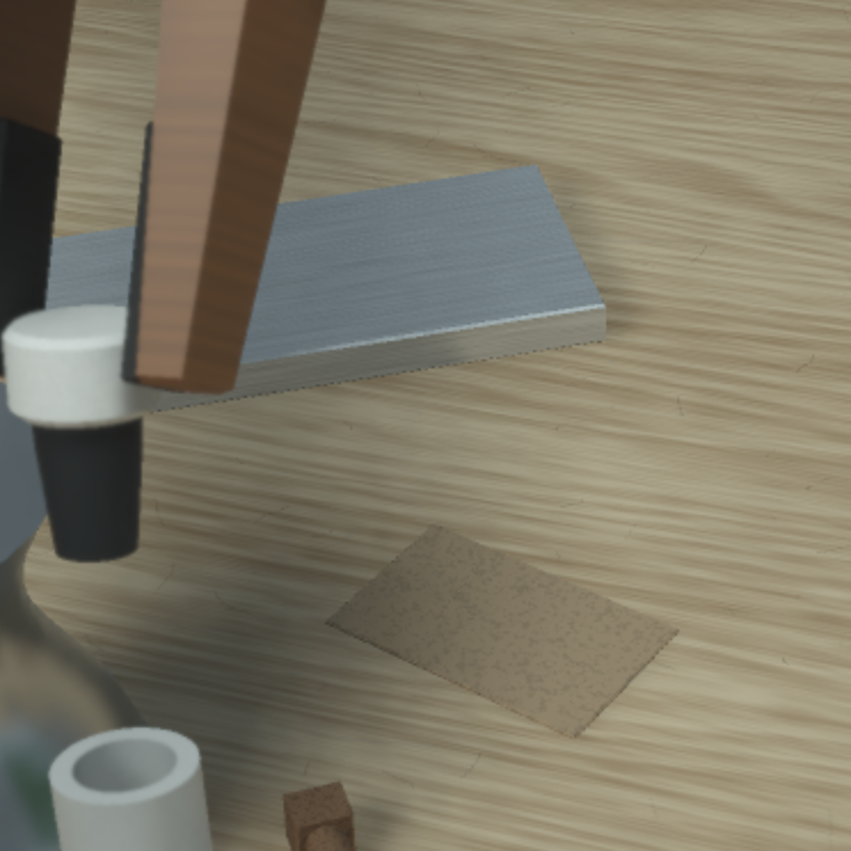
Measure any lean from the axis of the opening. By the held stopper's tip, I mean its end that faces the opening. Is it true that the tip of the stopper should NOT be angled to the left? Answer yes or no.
yes

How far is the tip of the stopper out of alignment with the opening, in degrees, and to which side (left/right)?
4 degrees, left

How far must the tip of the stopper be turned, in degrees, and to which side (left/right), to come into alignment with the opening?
4 degrees, right

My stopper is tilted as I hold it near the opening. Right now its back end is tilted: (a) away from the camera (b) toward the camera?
a

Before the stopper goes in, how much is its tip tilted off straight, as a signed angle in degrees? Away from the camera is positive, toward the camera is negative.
-6°

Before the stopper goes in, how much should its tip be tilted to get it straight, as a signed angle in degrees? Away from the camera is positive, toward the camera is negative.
+6°
